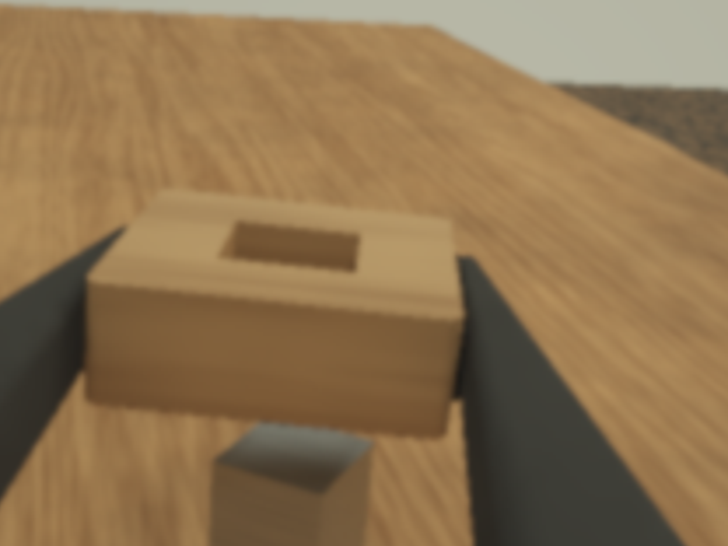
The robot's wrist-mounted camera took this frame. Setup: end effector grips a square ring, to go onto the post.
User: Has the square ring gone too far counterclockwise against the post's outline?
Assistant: Yes

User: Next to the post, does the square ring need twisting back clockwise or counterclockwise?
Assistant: clockwise

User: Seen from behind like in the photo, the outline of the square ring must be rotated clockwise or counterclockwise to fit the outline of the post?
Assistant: clockwise

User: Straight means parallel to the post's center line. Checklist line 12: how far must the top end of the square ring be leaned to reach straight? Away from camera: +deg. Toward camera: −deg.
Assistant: -2°

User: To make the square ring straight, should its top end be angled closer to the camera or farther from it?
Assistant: It should be angled closer to the camera.

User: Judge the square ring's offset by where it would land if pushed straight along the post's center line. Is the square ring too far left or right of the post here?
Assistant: left

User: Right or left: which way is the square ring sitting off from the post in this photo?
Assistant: left

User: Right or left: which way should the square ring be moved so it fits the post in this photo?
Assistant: right

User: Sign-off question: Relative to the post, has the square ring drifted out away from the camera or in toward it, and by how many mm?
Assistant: Out away from the camera, 2.6 mm
